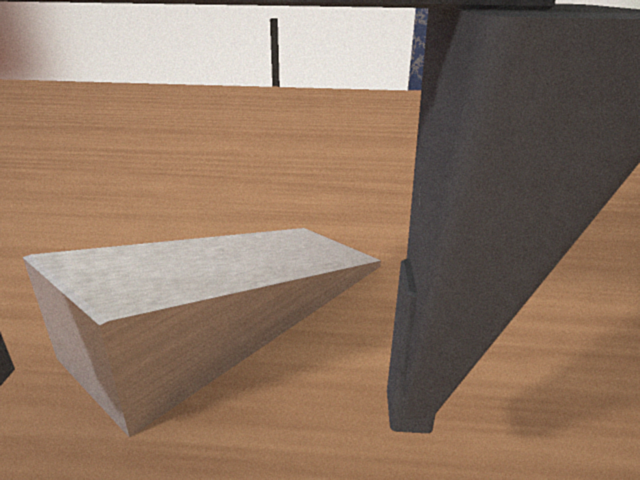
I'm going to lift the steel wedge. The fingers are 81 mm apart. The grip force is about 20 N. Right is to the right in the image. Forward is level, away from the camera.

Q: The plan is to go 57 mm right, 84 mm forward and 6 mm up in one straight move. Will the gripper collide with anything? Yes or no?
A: Yes
